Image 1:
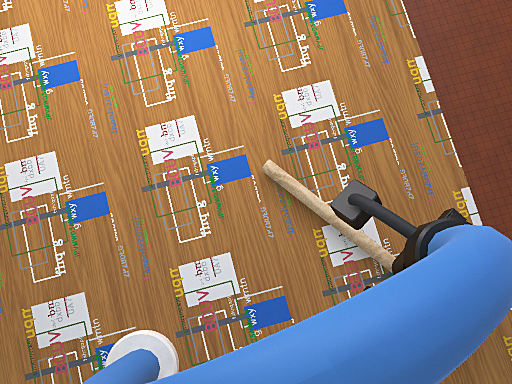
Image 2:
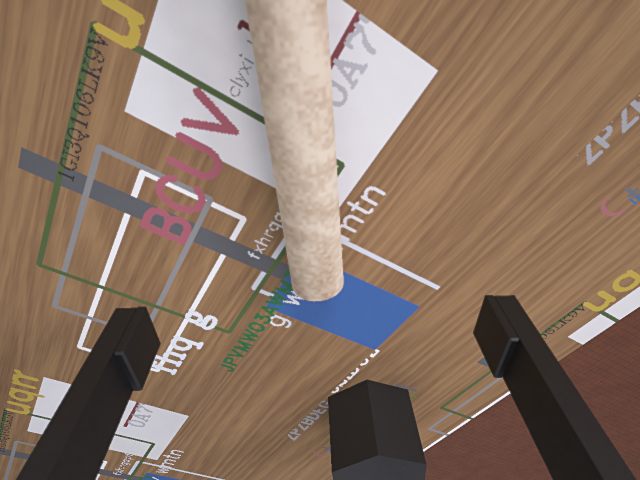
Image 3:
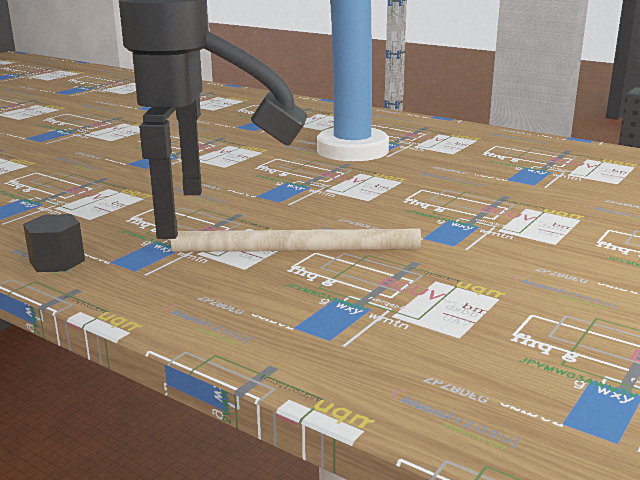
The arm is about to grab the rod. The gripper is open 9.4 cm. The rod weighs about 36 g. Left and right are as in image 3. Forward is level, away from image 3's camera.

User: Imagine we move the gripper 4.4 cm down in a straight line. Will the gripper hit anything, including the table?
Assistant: Yes
